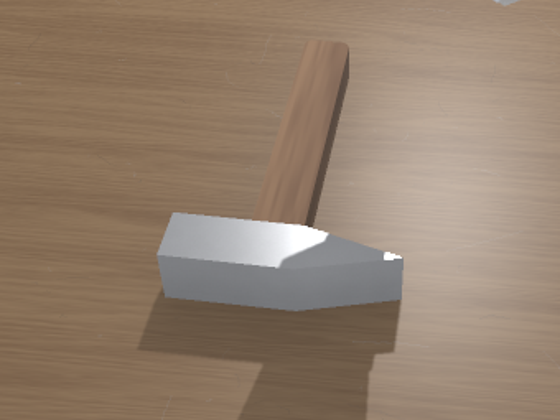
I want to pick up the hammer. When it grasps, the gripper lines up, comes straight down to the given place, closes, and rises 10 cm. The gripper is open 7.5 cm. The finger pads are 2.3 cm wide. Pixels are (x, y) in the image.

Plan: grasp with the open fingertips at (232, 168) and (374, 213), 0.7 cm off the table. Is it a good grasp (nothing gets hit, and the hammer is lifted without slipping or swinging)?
Yes
